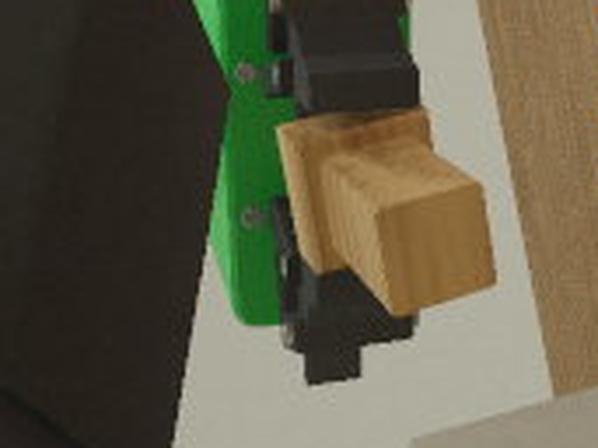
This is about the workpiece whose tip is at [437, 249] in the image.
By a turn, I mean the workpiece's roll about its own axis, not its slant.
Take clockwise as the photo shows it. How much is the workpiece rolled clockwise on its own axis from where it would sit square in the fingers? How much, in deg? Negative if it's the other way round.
-9
